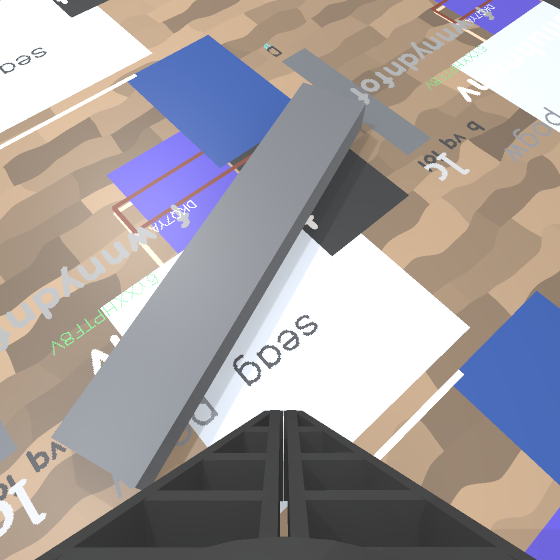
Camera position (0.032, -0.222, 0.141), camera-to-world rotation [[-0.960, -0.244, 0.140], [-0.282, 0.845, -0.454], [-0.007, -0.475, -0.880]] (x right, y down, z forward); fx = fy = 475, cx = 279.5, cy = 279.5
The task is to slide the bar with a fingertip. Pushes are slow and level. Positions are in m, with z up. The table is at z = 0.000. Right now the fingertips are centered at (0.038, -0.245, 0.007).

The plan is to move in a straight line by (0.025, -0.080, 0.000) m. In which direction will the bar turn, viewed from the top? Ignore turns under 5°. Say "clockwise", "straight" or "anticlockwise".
anticlockwise

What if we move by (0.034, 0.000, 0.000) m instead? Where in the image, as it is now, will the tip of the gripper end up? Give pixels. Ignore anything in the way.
(168, 404)

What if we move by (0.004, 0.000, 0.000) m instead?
(269, 435)
